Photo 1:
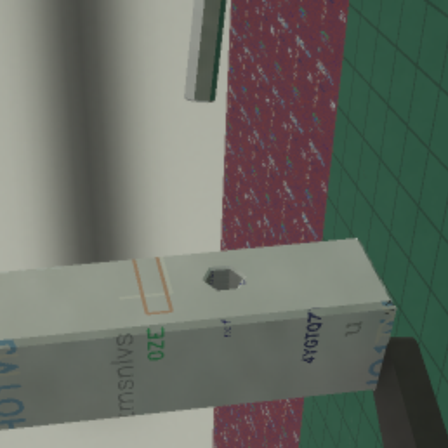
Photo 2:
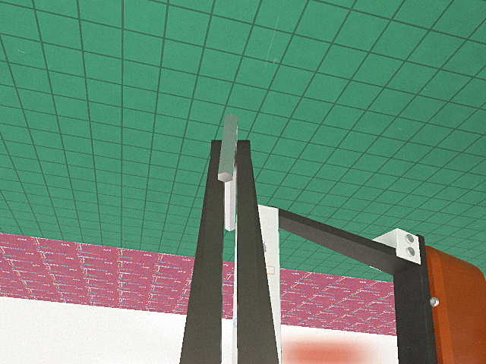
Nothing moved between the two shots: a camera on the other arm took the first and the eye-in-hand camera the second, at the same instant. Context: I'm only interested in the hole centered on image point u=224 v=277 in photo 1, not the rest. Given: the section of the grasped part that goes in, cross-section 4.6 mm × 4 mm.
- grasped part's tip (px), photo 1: (199, 101)
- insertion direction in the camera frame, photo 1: [0.02, 0.71, 0.71]
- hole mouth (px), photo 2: (261, 247)
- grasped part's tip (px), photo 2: (230, 226)
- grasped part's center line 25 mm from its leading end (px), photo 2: (230, 190)
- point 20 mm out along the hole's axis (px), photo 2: (280, 231)
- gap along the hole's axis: 15.9 mm
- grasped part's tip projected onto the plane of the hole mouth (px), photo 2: (217, 239)
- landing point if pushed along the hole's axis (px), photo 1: (195, 196)

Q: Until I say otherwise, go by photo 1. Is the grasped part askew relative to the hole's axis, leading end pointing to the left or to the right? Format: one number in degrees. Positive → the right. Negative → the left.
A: -3

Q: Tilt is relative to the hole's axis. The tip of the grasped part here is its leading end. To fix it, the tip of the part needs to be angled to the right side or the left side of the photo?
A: It needs to be angled to the right side.

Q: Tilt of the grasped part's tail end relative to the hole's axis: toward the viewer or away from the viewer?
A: away

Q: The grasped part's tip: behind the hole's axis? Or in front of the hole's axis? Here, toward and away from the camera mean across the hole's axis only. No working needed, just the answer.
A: behind

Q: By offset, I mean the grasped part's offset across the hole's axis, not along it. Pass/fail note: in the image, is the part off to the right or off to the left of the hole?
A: Off to the left

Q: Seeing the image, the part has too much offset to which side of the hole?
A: The left

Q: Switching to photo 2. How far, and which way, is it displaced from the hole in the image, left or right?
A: 21.1 mm left

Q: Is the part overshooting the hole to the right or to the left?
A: left

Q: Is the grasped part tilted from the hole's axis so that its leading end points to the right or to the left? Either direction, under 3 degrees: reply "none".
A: right

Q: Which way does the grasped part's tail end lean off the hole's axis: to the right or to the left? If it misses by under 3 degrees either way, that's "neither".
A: left

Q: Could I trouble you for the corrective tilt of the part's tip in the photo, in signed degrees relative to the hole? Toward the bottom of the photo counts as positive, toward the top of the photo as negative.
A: -9°

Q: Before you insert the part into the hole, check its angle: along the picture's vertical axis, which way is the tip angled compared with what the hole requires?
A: Down
